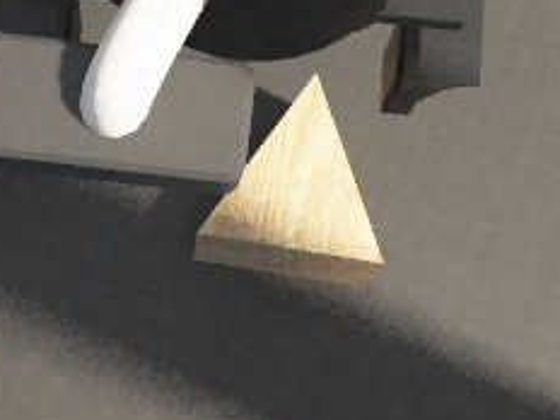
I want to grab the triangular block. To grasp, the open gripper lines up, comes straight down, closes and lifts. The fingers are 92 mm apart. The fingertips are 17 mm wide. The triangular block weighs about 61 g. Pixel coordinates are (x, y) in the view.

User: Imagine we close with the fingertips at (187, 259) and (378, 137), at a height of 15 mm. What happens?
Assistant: It's held firmly, and lifts cleanly.
